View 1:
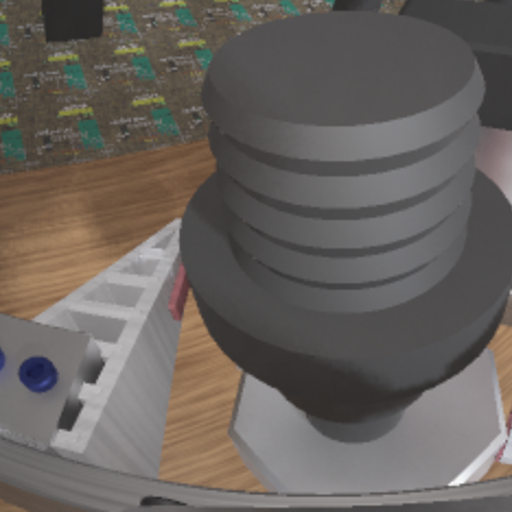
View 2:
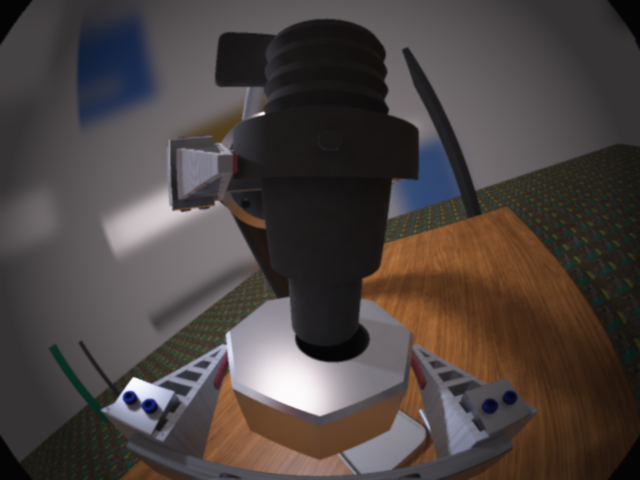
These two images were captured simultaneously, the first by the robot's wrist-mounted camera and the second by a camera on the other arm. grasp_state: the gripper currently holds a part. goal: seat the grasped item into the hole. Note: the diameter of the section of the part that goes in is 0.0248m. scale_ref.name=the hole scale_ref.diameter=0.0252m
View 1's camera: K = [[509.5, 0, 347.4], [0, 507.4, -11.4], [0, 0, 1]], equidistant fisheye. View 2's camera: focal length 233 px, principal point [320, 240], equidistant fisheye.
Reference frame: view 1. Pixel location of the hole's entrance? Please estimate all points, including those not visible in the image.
[353, 388]
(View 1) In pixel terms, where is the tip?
[354, 402]
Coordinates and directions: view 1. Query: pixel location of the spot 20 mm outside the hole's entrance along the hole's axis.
[351, 350]
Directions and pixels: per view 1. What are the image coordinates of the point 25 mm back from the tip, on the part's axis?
[352, 355]
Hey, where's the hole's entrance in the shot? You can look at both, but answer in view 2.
[332, 336]
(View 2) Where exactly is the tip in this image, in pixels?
[325, 325]
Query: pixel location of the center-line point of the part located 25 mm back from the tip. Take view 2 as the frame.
[325, 264]
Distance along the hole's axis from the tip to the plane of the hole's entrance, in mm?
1.6 mm
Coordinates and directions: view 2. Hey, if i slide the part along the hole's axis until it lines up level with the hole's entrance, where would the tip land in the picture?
[324, 328]
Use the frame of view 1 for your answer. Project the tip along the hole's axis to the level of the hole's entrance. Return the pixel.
[354, 405]
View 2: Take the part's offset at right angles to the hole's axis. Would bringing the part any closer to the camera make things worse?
No
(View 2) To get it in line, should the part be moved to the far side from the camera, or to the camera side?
To the camera side, 4.6 mm.
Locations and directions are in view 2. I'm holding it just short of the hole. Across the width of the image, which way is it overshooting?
To the left.
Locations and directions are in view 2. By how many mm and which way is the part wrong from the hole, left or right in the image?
2.8 mm left
